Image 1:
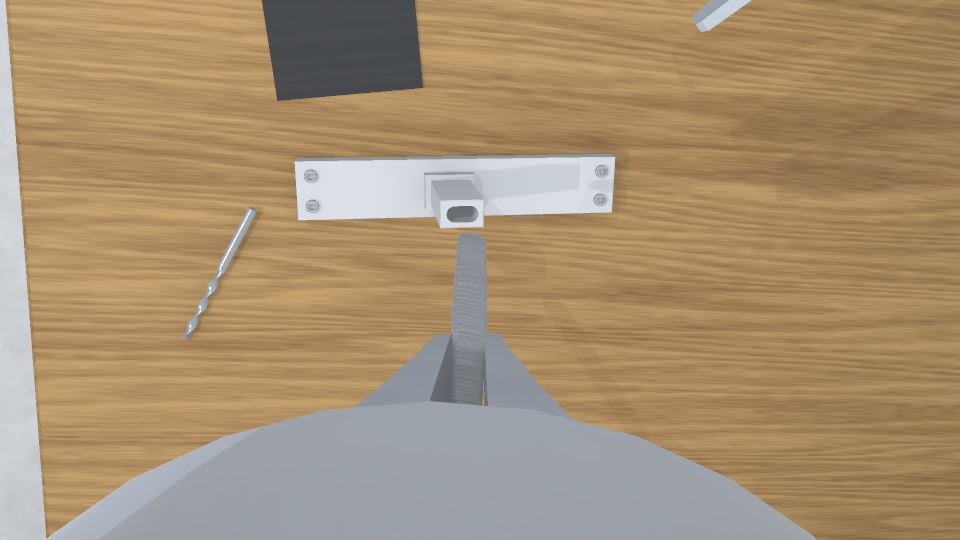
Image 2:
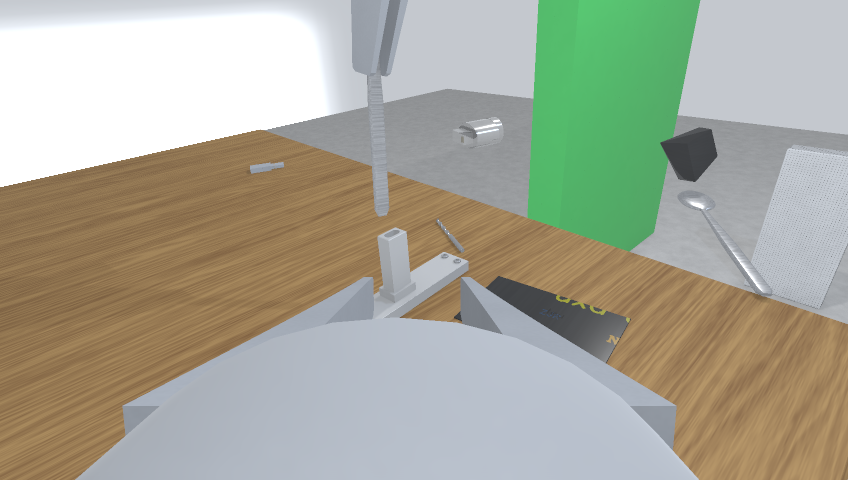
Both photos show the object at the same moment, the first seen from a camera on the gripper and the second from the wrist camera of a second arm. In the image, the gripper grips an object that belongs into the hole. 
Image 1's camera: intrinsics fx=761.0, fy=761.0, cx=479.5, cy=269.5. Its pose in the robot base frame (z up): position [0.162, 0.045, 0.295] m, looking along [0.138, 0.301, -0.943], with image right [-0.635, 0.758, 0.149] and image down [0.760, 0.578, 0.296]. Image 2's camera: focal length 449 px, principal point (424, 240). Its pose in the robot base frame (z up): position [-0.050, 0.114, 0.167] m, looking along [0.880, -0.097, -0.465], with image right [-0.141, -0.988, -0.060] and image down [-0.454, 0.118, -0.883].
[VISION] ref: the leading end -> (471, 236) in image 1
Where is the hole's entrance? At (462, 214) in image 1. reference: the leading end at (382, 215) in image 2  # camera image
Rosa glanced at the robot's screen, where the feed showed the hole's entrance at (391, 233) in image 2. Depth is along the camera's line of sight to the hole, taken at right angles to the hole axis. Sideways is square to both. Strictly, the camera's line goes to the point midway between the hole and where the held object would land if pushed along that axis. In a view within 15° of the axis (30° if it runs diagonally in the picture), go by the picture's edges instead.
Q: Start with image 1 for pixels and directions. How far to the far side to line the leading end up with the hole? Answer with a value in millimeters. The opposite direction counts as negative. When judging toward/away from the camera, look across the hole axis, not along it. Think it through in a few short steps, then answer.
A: Image 1: leading end at (471, 236), hole at (462, 214)
Image 2: leading end at (382, 215), hole at (391, 233)
Let g be the gap along the axis, d the offset away from image 1's camera, and s the offset to the right in image 1
s ≈ -0.9 mm
In image 1 it looks 7.7 mm out along the axis: 0.26 g + 0.97 d + 0.01 s = 7.7
In image 2 it looks 11.0 mm out along the axis: 0.89 g + 0.16 d - 0.42 s = 11.0
Solving: g = 11.0 mm, d = 5.0 mm
=> -5.0
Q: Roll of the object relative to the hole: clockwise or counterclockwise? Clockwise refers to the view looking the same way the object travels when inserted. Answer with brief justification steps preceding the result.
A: Across its leading end, its midline runs from (463, 235) to (479, 238)
Matched to the hole, that would run from (463, 236) to (480, 236)
So it's rolled about 12° clockwise
=> clockwise
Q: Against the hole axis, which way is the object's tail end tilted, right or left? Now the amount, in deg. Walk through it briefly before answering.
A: Leading end at (471, 236)
50 mm back along its center line: (469, 303)
If it were straight, that would be at (498, 285)
The difference has a component of 33.6 px left
At about 3.84 px/mm, that's 33.6 / 3.84 = 8.8 mm
Its tail end leans asin(8.8 / 50) = 10° that way, so its leading end points right
=> left, 10°
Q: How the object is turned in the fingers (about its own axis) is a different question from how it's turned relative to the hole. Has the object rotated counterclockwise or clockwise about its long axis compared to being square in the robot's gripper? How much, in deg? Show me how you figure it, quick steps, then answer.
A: Across its leading end, its midline runs from (463, 235) to (479, 238)
Square in the fingers, that would run from (463, 236) to (480, 236)
So it's rolled about 12° clockwise
=> clockwise, 12°
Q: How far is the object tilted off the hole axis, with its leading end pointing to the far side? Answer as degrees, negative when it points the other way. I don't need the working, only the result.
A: -1
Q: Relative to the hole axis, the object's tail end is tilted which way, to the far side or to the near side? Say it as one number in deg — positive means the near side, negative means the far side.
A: -1
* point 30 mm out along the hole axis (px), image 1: (475, 237)
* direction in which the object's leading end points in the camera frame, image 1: [0.00, -0.39, 0.92]
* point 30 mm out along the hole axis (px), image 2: (386, 185)
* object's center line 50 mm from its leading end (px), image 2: (377, 126)
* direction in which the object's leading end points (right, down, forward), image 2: [0.03, 0.95, 0.31]
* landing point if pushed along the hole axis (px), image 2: (384, 232)
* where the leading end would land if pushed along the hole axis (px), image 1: (467, 228)
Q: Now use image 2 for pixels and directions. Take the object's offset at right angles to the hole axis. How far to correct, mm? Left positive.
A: -4.4 mm
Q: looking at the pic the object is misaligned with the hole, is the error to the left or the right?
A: to the left
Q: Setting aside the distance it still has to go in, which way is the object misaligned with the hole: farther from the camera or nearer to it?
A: Farther
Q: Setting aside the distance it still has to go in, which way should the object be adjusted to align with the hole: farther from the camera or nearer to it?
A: Nearer
